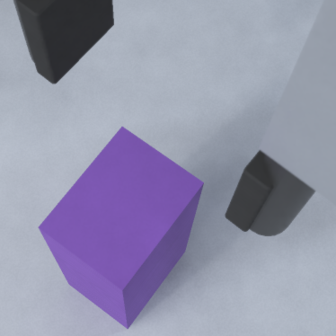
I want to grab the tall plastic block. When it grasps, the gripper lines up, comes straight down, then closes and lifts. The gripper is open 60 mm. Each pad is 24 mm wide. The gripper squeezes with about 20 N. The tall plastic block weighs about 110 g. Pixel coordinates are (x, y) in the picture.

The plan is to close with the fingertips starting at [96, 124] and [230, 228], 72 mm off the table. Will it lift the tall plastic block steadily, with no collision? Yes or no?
Yes
